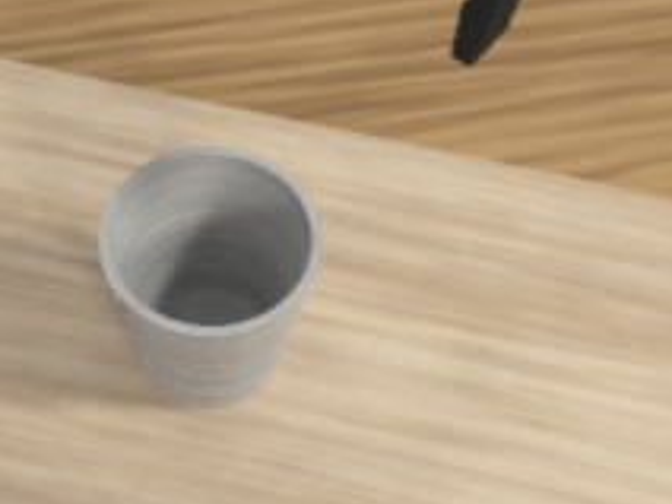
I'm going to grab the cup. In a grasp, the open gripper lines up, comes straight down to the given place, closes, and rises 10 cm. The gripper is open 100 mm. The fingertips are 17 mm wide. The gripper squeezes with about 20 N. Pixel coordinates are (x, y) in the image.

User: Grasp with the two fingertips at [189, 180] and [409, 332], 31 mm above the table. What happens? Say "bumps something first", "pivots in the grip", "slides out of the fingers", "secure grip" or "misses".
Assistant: slides out of the fingers
